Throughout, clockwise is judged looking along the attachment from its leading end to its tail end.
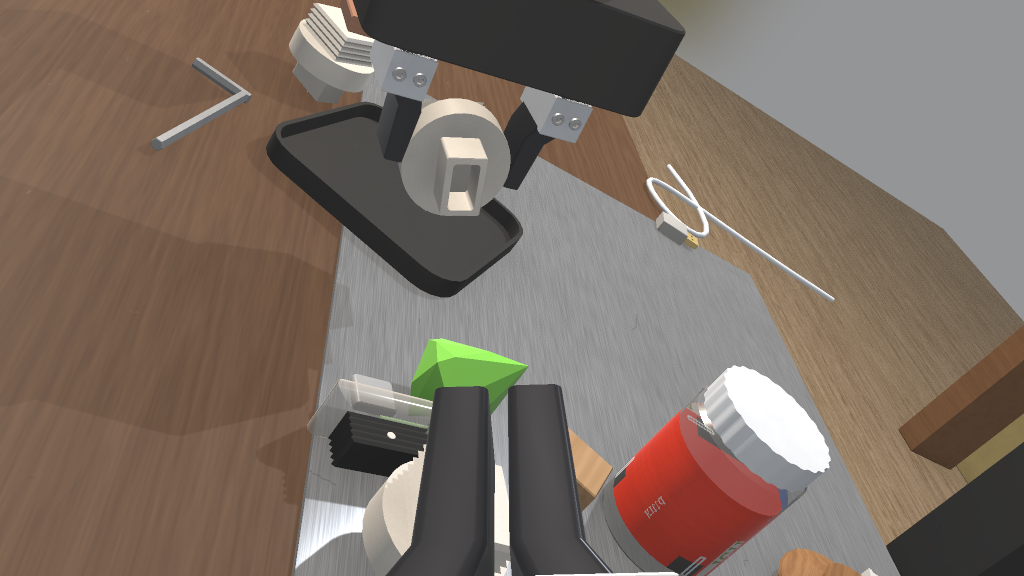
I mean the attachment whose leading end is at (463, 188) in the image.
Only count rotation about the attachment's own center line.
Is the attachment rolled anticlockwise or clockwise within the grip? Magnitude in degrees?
14° anticlockwise
